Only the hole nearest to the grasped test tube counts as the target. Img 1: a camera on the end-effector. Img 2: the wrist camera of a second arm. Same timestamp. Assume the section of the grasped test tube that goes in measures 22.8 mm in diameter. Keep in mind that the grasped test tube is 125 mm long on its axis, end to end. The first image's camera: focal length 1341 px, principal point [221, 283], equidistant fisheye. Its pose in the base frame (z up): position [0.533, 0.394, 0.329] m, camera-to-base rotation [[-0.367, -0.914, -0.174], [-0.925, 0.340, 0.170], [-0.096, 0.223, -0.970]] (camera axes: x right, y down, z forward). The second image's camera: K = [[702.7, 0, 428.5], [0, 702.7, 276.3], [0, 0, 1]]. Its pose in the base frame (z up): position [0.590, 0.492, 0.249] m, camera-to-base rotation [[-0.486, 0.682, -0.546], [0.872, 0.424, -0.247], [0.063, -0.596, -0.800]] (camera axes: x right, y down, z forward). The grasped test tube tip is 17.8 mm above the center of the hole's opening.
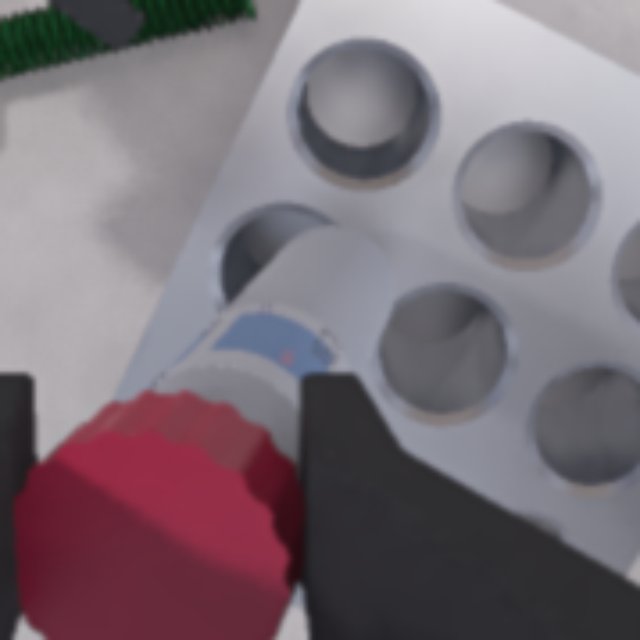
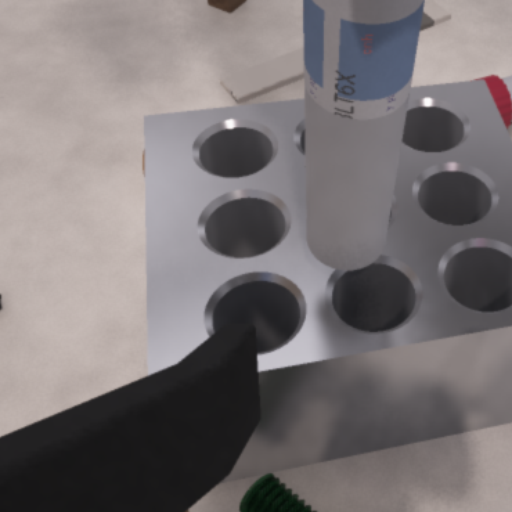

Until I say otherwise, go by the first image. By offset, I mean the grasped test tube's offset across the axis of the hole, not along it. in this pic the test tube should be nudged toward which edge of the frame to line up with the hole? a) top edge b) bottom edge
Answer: b

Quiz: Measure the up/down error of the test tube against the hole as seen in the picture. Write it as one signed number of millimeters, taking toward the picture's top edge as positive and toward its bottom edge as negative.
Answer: +2.5 mm

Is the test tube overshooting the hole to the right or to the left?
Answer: right

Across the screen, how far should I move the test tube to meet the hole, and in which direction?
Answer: 10.1 mm to the left

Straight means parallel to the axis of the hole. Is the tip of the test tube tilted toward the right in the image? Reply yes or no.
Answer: yes

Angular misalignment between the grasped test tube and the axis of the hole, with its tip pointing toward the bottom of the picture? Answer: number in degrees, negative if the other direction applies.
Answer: 0

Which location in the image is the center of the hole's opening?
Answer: [283, 277]

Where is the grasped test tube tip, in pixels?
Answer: [333, 286]

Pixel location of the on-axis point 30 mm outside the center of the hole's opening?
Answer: [274, 315]

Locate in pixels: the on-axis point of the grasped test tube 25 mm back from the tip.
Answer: [311, 319]

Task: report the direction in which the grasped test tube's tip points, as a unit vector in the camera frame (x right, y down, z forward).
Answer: [0.22, -0.21, 0.95]

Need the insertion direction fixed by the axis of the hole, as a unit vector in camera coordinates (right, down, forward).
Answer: [0.10, -0.22, 0.97]

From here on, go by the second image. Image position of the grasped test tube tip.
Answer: [346, 238]

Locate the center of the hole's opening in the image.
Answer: [374, 292]

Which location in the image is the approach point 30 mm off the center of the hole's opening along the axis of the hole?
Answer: [374, 228]

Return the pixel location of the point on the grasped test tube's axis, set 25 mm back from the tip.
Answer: [350, 185]

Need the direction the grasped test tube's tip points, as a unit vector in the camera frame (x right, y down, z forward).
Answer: [-0.14, 0.51, 0.85]

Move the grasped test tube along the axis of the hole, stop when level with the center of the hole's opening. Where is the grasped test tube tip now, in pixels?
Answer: [348, 275]

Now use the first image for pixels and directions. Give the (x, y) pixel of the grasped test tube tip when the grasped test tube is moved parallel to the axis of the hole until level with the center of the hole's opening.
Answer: [335, 265]
